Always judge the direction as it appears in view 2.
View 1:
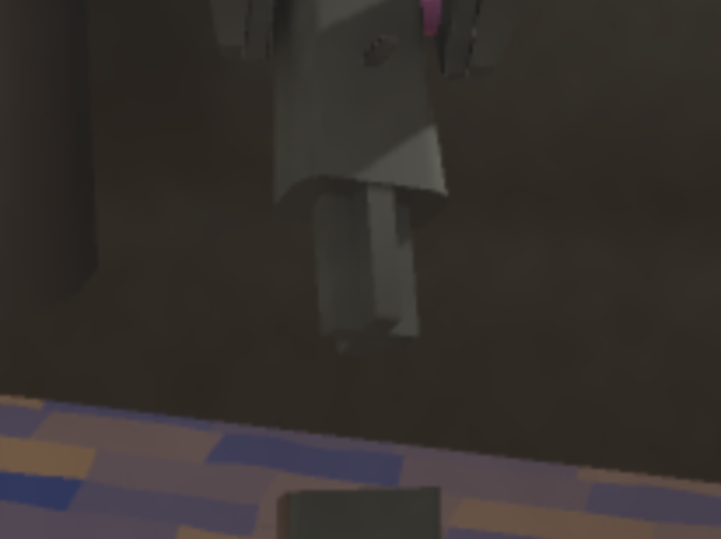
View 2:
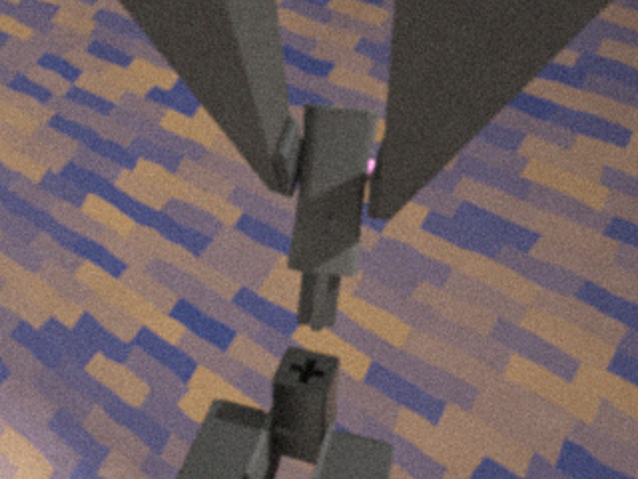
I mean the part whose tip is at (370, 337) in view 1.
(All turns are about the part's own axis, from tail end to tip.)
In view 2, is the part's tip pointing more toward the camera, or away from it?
away
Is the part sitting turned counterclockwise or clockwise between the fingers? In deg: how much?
counterclockwise, 15.9 degrees
